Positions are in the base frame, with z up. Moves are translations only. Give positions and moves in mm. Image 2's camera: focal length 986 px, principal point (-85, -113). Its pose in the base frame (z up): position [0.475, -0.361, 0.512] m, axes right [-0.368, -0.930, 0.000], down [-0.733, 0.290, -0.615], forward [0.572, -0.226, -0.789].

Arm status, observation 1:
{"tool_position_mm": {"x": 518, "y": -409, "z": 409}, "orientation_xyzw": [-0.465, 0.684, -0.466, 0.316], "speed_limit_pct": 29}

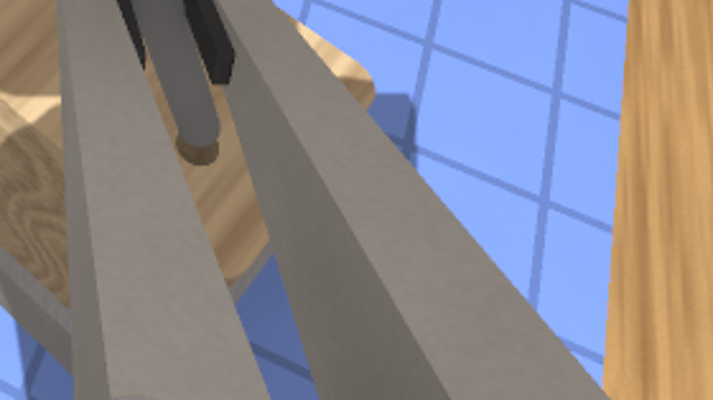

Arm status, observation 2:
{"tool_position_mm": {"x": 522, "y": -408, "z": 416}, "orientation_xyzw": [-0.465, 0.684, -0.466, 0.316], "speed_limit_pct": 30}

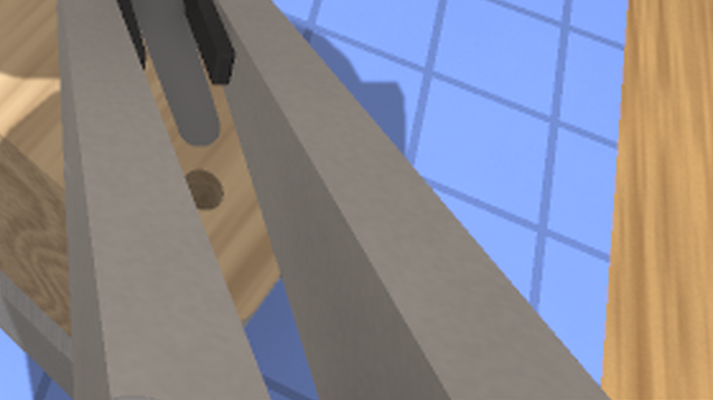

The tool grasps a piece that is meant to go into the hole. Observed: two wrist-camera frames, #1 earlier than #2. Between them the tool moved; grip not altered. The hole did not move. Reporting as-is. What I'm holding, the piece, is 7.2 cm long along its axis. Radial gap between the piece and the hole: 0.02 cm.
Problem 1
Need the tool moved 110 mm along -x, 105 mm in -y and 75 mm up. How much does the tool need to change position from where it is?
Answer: {"x": -110, "y": -105, "z": 75}
